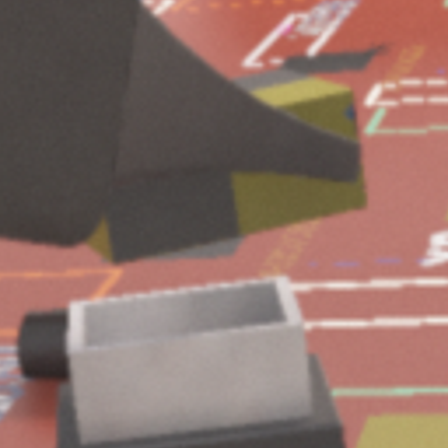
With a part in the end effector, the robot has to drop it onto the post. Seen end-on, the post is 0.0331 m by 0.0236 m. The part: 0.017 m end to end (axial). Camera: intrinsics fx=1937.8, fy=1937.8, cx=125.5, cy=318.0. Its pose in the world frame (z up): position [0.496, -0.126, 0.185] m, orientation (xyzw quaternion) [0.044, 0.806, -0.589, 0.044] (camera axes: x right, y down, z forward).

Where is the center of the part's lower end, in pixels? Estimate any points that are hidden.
(210, 218)
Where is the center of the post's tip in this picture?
(182, 313)
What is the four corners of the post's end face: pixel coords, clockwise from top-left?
(69, 303), (287, 276), (303, 323), (68, 352)
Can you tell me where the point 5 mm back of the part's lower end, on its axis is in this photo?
(205, 185)
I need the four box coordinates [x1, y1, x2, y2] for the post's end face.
[68, 276, 303, 352]
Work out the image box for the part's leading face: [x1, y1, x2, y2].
[61, 176, 368, 267]
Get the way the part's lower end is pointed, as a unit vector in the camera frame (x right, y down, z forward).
[0.16, 0.95, 0.28]
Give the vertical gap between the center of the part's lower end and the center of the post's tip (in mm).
13.5
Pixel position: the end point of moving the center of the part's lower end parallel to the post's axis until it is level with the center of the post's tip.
(220, 308)
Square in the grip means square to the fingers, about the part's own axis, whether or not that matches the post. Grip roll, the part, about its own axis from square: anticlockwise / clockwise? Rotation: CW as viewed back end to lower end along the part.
Clockwise
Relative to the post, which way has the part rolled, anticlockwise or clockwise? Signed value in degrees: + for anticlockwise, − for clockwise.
+16
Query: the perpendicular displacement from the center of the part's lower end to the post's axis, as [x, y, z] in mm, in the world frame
[5.6, 0.0, 0.0]
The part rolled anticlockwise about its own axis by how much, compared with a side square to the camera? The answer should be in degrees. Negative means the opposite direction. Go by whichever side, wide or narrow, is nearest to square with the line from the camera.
+17
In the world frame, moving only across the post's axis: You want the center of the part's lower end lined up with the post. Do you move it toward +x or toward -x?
+x
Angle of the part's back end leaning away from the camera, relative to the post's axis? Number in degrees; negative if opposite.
+1
